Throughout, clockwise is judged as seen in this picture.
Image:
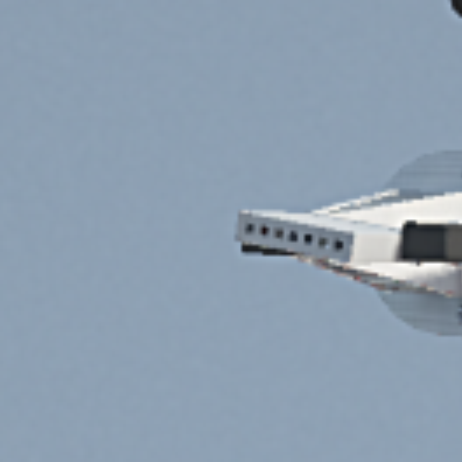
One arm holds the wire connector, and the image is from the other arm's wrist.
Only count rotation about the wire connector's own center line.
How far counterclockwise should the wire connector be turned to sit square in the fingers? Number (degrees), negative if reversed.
+8
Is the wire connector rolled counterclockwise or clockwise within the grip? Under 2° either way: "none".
clockwise
